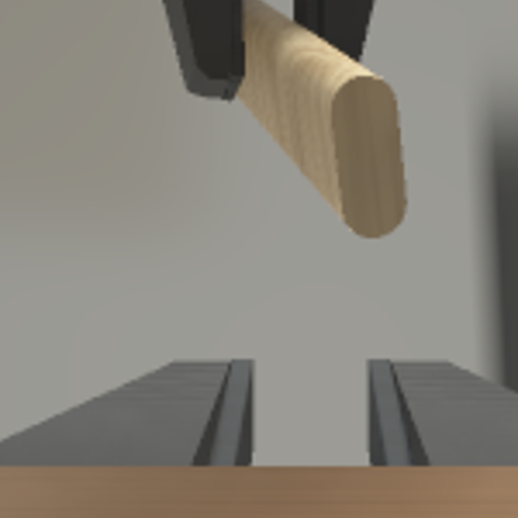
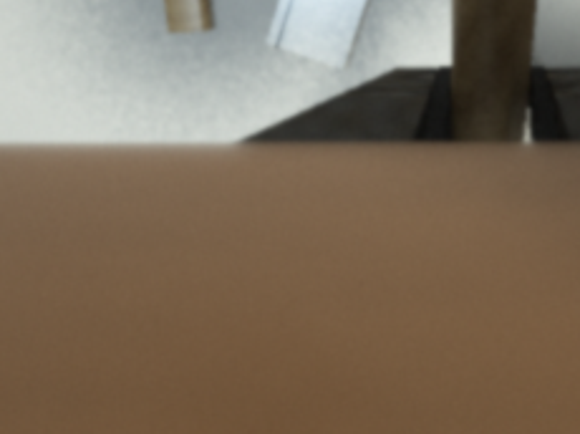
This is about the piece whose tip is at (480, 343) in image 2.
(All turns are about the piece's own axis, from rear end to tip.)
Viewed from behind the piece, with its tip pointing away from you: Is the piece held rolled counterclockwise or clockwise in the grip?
clockwise
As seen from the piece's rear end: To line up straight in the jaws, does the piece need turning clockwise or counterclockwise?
counterclockwise
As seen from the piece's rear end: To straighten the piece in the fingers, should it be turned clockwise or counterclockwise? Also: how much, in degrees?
counterclockwise, 15 degrees
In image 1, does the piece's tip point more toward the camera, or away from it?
toward
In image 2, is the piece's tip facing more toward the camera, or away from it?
away
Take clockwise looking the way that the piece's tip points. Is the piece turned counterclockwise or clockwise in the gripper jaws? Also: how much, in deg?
clockwise, 15 degrees
